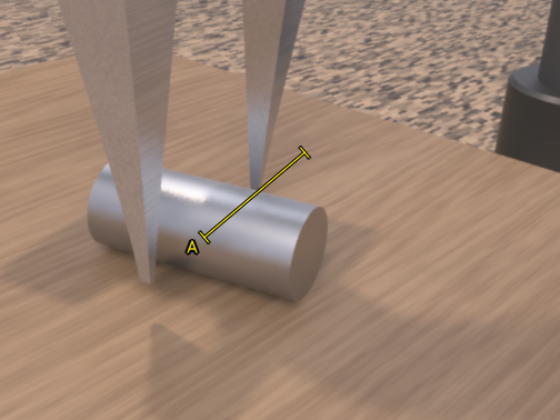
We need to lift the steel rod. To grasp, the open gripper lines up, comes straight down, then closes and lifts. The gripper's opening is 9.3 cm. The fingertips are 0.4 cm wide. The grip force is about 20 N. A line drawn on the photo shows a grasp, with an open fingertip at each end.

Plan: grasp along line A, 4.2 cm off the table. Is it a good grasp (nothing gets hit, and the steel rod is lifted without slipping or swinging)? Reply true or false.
false
